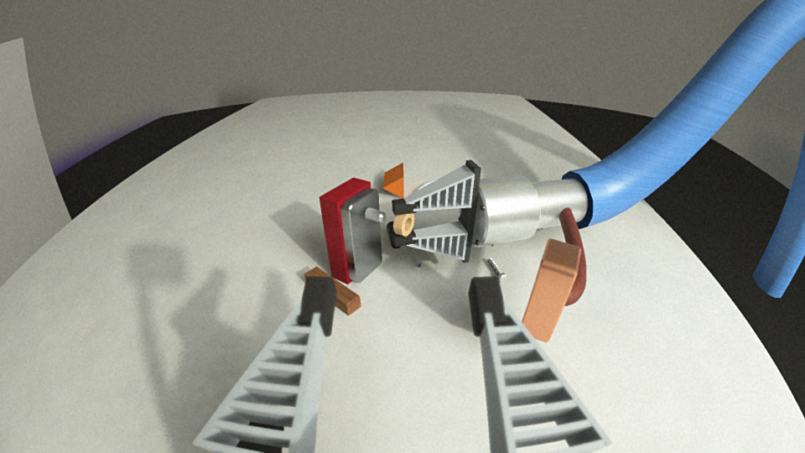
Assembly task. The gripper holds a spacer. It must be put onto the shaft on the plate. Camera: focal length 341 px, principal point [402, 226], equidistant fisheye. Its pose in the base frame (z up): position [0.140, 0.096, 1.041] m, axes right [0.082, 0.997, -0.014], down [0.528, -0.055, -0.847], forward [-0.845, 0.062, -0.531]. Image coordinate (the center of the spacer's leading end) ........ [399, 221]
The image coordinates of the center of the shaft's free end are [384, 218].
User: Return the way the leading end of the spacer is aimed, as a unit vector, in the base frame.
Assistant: [-0.59, -0.81, -0.02]
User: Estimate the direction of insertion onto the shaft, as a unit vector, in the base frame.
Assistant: [-0.60, -0.80, 0.00]
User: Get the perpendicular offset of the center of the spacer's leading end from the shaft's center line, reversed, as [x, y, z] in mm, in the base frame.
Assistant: [0.7, -0.5, -0.6]
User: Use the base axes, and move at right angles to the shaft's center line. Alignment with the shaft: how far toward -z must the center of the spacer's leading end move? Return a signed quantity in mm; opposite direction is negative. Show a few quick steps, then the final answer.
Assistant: Move toward the bottom of the picture ≈ 1.0 mm, along [0.47, -0.35, -0.81]
Move further from the camera ≈ -0.4 mm, along [-0.65, 0.49, -0.59]
z: 1.0 × -0.81 + -0.4 × -0.59 = -0.6 mm
Answer: 0.6
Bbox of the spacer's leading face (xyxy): [393, 209, 406, 233]
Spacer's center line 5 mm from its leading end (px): [405, 223]
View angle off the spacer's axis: 62 deg
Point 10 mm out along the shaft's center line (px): [394, 221]
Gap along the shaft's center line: 14.9 mm
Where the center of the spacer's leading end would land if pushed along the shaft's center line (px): [384, 217]
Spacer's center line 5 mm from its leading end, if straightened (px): [405, 223]
